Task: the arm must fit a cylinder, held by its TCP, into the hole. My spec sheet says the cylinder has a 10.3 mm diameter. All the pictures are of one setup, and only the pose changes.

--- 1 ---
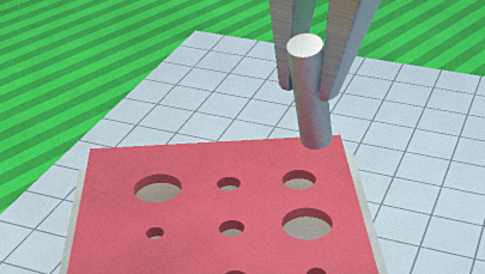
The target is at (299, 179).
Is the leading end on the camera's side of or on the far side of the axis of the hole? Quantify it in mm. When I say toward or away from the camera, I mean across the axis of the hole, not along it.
camera's side, 17.8 mm

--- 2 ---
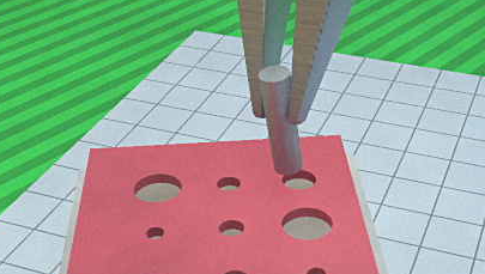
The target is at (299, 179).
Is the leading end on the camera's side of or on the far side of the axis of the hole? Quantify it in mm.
camera's side, 1.0 mm

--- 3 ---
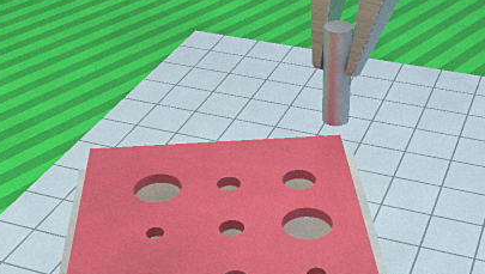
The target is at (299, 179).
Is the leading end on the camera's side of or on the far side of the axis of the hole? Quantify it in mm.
far side, 29.5 mm
